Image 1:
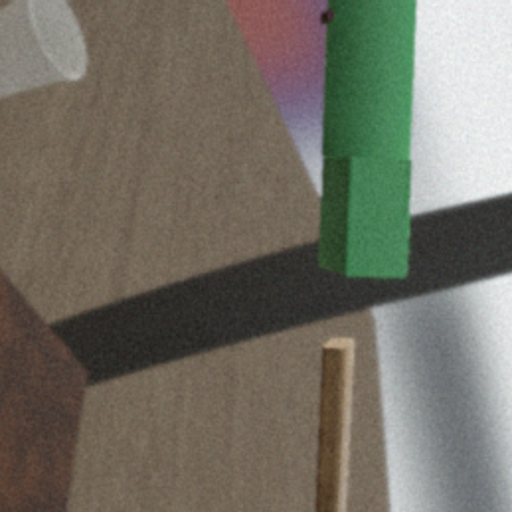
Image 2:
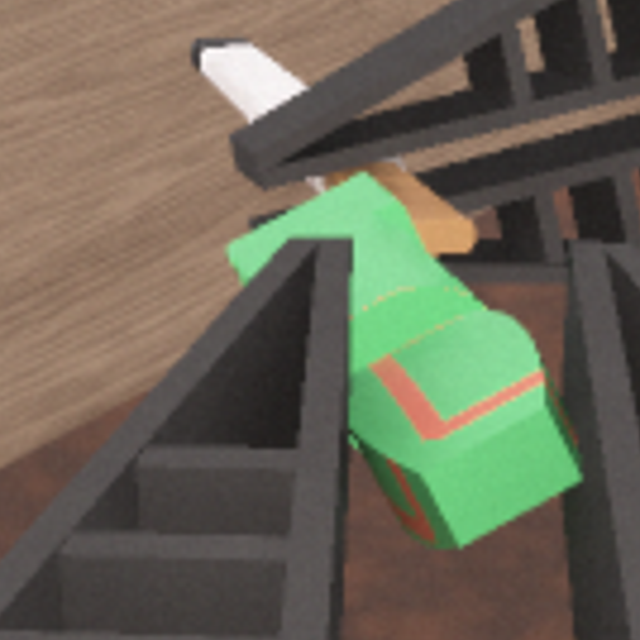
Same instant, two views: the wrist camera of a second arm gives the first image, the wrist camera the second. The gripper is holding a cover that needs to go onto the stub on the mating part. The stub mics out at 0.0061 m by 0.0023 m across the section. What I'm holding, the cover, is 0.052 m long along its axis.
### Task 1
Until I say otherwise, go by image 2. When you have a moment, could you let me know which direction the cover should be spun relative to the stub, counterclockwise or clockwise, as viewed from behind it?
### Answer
Clockwise
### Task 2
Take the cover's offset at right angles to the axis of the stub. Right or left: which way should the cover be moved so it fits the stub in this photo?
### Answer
right
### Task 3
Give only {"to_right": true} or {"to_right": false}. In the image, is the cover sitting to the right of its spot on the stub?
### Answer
{"to_right": false}
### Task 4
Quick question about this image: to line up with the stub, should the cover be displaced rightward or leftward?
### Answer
It should be displaced rightward.
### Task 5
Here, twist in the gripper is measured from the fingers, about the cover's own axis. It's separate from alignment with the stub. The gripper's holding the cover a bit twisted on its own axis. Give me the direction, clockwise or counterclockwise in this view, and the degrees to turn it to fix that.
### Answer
Clockwise, 28°
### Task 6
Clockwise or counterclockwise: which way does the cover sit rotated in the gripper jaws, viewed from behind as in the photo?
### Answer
Counterclockwise
